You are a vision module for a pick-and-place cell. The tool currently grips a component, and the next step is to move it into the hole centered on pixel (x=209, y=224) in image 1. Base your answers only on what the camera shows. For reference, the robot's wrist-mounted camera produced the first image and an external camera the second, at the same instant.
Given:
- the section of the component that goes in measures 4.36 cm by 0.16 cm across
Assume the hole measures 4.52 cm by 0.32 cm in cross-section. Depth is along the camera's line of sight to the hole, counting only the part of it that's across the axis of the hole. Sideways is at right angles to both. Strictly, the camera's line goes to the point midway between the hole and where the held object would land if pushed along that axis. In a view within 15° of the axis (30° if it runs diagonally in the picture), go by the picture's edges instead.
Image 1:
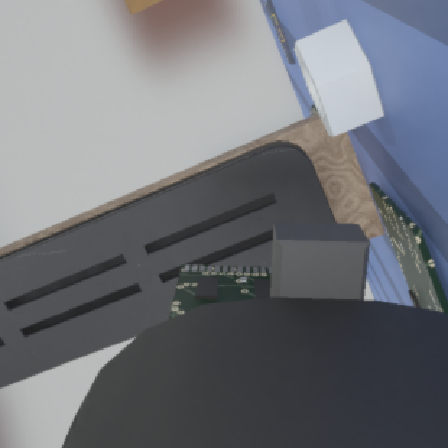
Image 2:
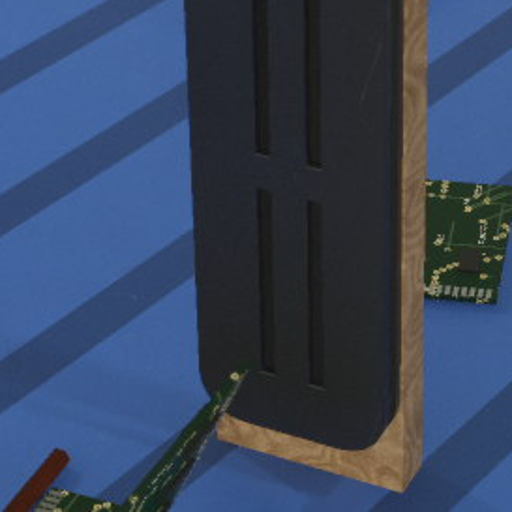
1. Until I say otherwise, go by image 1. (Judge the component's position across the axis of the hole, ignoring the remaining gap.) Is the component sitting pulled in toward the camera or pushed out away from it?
Pushed out away from the camera, 1.0 mm.
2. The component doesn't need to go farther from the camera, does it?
No, it doesn't.
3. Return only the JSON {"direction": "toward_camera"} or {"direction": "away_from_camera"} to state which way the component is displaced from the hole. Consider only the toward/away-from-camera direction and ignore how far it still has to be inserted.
{"direction": "away_from_camera"}
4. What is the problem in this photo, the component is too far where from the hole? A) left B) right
B
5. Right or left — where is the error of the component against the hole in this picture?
Right
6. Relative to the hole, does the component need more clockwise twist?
No.
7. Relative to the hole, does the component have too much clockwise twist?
Yes.
